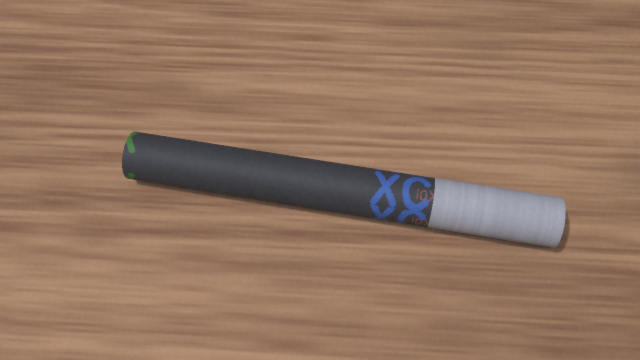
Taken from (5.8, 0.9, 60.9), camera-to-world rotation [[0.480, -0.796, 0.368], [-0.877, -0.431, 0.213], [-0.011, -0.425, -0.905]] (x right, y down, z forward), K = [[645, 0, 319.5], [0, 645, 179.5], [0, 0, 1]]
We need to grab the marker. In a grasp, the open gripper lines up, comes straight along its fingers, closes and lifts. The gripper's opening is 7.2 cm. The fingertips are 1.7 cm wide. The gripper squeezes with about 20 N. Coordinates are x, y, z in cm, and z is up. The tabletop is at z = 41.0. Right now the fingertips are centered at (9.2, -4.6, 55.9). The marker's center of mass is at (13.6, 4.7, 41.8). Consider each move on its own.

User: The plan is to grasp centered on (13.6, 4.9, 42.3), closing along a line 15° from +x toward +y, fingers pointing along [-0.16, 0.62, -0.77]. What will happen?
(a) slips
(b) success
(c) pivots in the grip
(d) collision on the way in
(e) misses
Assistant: b

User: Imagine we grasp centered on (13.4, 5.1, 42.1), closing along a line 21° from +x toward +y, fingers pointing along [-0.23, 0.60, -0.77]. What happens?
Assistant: It's held firmly, and lifts cleanly.

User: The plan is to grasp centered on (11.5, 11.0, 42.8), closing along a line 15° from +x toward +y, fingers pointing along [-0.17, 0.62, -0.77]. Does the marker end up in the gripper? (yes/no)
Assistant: no

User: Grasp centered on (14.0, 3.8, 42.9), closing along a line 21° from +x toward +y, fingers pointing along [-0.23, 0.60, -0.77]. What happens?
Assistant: It slips out of the fingers as they lift.

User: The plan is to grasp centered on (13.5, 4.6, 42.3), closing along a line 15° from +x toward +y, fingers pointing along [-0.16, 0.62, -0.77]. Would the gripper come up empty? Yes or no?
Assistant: No

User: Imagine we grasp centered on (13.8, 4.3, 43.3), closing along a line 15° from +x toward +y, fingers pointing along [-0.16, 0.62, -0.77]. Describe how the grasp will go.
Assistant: The fingers miss it, and close on air.

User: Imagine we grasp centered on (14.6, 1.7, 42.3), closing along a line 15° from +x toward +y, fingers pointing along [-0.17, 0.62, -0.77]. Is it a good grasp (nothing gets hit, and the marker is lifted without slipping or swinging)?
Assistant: Yes

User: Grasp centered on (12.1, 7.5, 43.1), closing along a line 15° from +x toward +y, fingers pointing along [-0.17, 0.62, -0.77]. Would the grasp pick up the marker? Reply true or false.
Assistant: false
